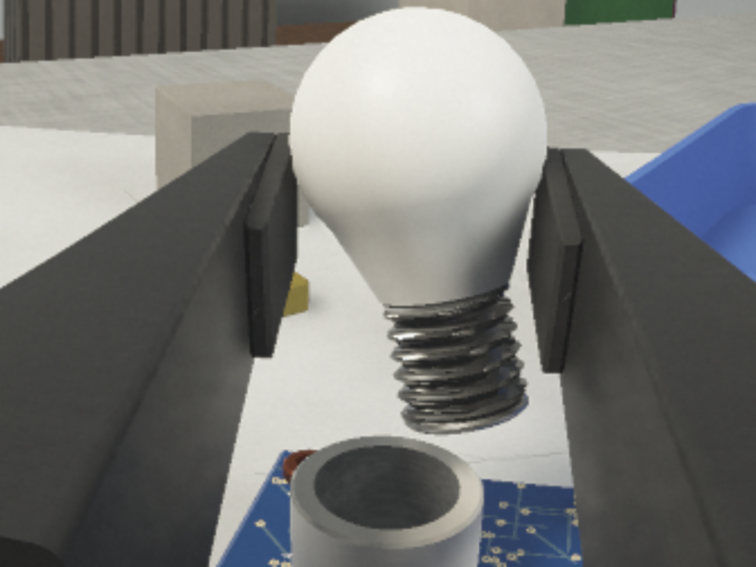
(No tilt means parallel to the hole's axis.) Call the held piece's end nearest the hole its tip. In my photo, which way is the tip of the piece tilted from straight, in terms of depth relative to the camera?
Toward the camera

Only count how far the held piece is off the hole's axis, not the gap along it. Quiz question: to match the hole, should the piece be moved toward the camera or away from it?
Toward it

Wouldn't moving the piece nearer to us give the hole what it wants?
Yes

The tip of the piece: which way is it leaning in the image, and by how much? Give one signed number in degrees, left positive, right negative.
-13°

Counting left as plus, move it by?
7.8 mm
